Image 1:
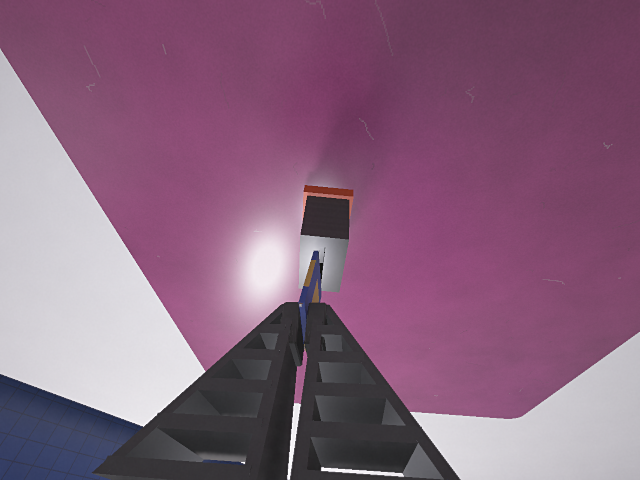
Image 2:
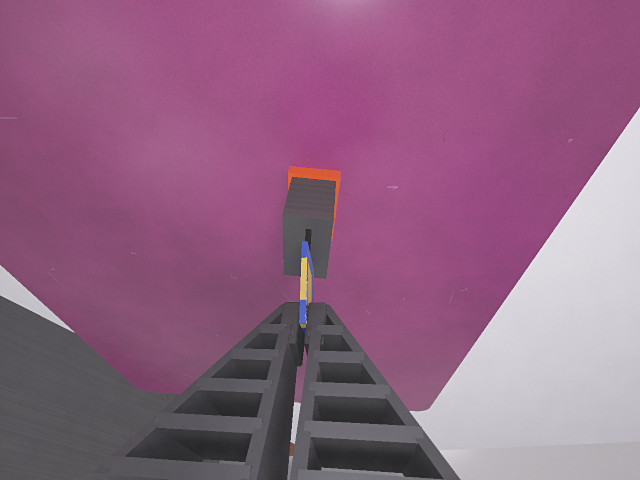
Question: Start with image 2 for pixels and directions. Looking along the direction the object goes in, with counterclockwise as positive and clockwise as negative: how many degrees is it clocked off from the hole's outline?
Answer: 8°
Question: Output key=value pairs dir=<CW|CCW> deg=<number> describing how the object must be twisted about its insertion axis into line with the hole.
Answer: dir=CW deg=8
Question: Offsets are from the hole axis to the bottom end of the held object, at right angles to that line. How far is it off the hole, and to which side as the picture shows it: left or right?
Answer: 0.8 mm to the right
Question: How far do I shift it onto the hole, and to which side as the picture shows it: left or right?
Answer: 0.8 mm to the left
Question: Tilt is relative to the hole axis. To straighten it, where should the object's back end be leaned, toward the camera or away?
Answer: It should be leaned toward the camera.
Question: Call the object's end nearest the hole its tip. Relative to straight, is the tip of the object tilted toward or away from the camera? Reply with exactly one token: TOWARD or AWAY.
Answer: TOWARD
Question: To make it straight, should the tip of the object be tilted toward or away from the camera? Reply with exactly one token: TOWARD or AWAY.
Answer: AWAY
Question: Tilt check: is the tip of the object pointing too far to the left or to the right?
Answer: left
